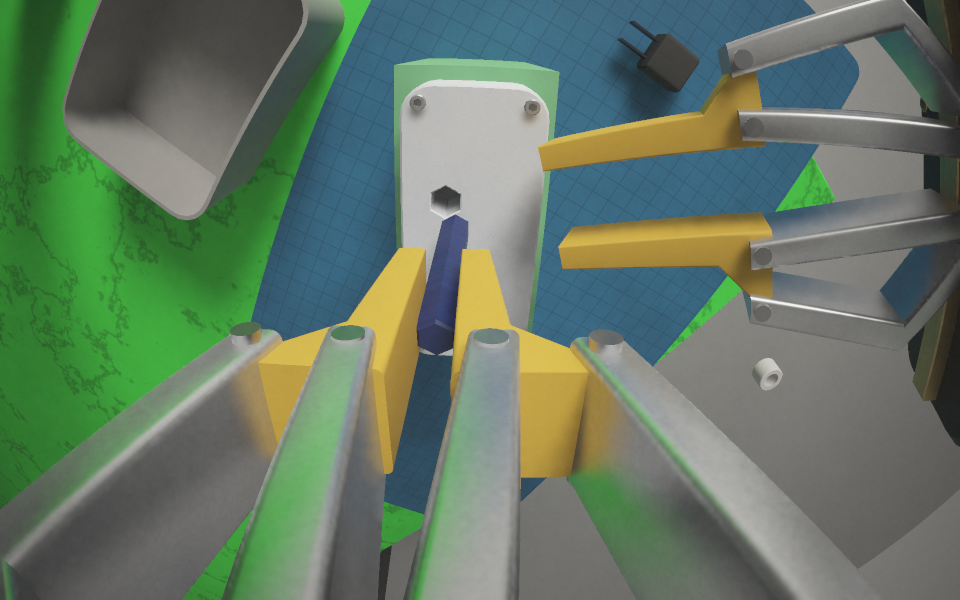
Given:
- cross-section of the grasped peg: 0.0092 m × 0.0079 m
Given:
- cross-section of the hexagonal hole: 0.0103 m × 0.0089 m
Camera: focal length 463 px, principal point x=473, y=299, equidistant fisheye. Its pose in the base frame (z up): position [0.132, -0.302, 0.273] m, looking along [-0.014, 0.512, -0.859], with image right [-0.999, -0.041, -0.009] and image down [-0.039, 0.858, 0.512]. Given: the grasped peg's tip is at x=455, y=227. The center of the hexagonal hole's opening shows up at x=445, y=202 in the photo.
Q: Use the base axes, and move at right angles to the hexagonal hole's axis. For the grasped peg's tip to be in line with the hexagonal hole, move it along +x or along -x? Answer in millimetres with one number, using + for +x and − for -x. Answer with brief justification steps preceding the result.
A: Move right ≈ -4.2 mm, along [-0.99, 0.12, 0.00]
Move to the far side ≈ -6.0 mm, along [0.12, 0.99, 0.00]
x: -4.2 × -0.99 + -6.0 × 0.12 = 3.4 mm
Final answer: +3.4
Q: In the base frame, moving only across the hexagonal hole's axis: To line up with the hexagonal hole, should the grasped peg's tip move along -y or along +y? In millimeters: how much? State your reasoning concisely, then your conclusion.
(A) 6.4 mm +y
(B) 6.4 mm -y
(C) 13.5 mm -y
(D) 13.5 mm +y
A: Move right ≈ -4.2 mm, along [-0.99, 0.12, 0.00]
Move to the far side ≈ -6.0 mm, along [0.12, 0.99, 0.00]
y: -4.2 × 0.12 + -6.0 × 0.99 = -6.4 mm
Final answer: B
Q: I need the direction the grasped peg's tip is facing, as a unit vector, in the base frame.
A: [-0.03, -0.03, -1.00]
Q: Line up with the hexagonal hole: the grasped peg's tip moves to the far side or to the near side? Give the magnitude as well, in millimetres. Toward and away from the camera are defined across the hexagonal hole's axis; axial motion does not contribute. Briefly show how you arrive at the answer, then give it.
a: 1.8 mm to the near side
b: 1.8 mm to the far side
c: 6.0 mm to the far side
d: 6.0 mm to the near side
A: Tip at x=455, y=227, hexagonal hole at x=445, y=202
Gap along the axis ≈ 4.6 mm
Pushed straight in, it lands at x=456, y=222
Its miss has a component of 18.2 px to the far side
Scale that way ≈ 3.02 px/mm
Offset = 18.2 / 3.02 = 6.0 mm
Final answer: d
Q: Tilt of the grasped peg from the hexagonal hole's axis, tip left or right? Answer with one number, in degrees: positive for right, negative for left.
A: +1
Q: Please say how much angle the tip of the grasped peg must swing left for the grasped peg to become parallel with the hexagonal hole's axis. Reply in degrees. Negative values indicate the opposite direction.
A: +1
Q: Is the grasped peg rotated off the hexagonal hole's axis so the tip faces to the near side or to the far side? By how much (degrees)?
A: 2° to the near side
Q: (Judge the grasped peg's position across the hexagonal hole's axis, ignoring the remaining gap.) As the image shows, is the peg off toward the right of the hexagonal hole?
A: Yes
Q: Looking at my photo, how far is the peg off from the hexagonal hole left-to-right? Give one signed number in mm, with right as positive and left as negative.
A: +4.2 mm
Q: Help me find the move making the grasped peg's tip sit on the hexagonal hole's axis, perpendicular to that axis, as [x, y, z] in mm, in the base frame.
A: [3.4, -6.5, 0.0]
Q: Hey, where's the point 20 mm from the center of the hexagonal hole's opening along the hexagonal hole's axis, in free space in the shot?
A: x=440, y=226
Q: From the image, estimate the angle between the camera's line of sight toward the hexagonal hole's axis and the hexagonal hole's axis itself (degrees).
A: 19
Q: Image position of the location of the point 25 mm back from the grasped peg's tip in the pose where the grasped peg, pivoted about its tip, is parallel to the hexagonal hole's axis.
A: x=451, y=264
